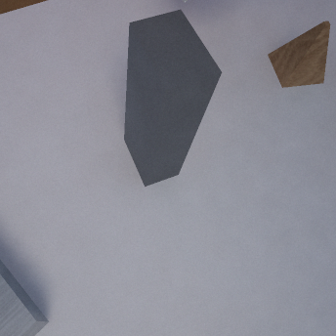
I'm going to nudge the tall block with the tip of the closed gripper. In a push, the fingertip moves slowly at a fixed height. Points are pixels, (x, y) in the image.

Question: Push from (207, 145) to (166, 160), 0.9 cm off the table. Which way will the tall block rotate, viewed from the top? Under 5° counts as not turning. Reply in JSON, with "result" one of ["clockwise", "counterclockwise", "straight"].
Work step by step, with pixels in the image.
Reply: In the image, it goes mostly left.
The center of mass is at (159, 115). Projected to the push's height, it's at (151, 150).
The push's line passes below the center of mass.
Pushing left, below the center of mass, turns it clockwise.
Answer: {"result": "clockwise"}
